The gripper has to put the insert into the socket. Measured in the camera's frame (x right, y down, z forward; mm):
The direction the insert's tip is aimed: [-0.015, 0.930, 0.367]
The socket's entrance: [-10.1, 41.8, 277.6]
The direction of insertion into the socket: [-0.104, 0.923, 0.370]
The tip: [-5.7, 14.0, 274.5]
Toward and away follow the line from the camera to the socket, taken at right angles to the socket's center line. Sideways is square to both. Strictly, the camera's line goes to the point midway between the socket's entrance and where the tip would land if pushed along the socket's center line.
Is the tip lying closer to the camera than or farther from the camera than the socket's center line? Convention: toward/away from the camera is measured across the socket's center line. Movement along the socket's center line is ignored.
farther

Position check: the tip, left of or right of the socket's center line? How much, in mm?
1 mm right

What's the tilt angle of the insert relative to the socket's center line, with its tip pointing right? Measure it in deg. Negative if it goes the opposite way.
5

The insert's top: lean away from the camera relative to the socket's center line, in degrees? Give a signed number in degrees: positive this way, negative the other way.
0
